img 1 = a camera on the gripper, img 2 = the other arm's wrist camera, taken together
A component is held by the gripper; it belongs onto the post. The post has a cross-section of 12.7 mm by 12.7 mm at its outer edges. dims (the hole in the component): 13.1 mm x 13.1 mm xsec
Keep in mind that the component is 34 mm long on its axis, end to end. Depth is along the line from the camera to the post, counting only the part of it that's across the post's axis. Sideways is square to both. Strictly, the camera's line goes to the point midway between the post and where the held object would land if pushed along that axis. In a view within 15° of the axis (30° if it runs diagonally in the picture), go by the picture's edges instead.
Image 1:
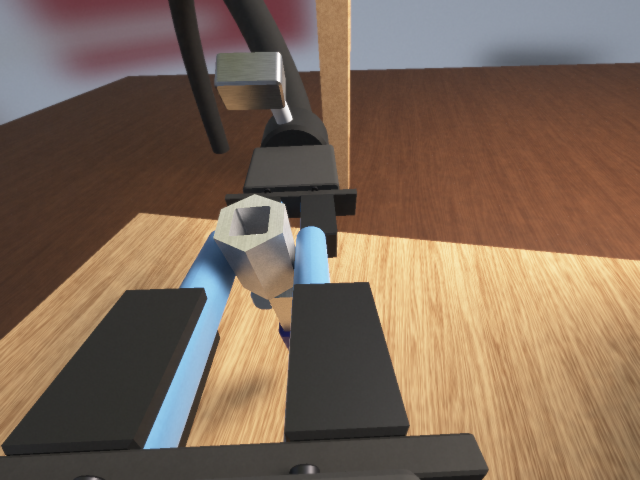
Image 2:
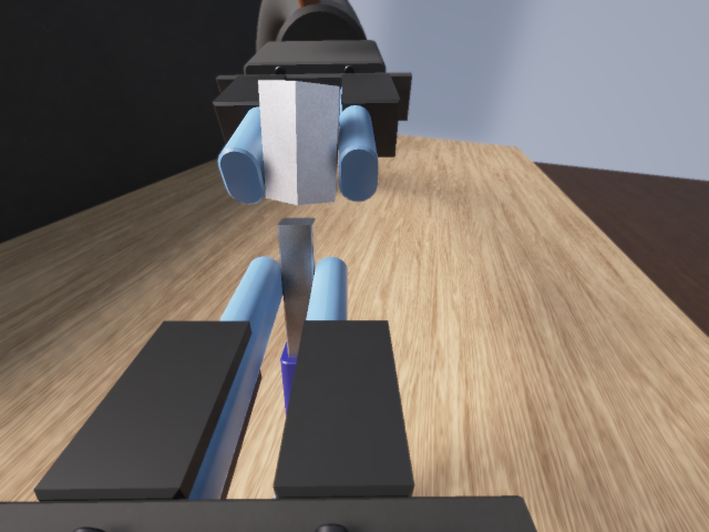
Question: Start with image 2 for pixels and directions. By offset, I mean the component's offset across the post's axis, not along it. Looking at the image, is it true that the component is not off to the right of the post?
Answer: No
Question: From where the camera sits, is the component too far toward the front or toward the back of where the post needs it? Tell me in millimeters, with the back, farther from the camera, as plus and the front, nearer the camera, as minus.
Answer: -2 mm
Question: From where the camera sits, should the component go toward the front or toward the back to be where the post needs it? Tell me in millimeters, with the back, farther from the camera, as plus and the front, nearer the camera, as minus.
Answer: +2 mm
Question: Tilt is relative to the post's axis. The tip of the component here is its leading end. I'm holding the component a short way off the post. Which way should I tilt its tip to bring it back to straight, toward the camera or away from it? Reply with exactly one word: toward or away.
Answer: toward
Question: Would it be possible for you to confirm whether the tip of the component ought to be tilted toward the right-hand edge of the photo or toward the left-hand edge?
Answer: It ought to be tilted toward the right-hand edge.
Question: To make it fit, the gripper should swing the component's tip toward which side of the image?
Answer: Right
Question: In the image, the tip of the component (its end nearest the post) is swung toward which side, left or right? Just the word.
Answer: left
